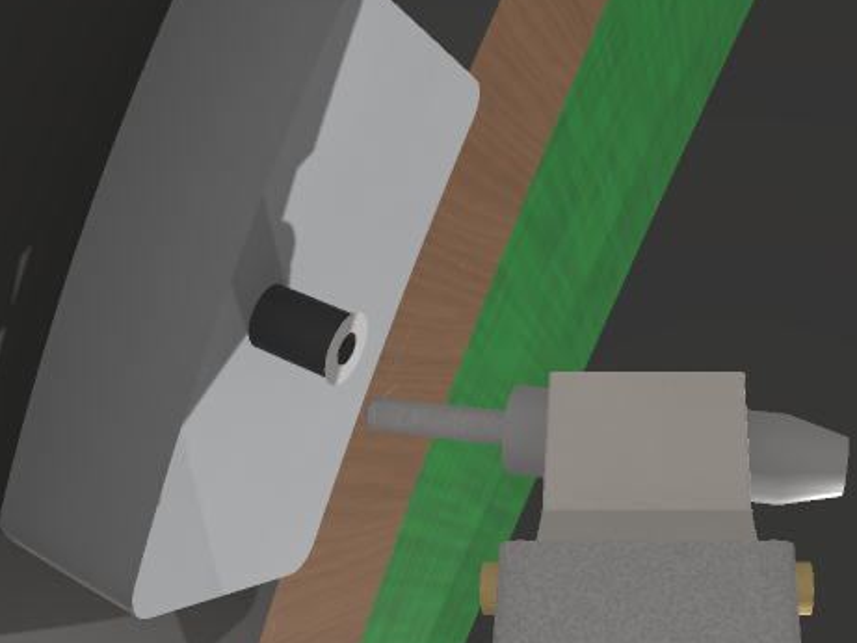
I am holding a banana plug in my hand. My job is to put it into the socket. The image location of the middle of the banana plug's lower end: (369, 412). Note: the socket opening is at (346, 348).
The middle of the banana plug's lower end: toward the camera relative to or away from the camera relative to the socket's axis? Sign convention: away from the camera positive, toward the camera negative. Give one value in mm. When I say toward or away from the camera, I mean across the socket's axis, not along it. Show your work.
Tip at (369, 412), socket at (346, 348)
Gap along the axis ≈ 6.9 mm
Pushed straight in, it lands at (321, 392)
Its miss has a component of 6.1 px toward the camera
Scale that way ≈ 3.36 px/mm
Offset = 6.1 / 3.36 = 1.8 mm
=> -1.8
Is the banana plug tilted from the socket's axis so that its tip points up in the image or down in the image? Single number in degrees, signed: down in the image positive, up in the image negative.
16
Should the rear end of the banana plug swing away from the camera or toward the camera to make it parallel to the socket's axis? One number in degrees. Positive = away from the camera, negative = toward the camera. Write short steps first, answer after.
If it were straight, the banana plug would be seen about 68° from end-on
It's seen about 69° from end-on
Its rear end leans 69 - 68 = 1° away from the camera, so its tip points toward the camera
=> -1
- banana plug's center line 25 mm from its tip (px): (572, 435)
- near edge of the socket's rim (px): (339, 345)
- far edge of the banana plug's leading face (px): (372, 414)
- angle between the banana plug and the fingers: 82°
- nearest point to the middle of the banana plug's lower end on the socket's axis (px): (393, 368)
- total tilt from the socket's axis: 16°
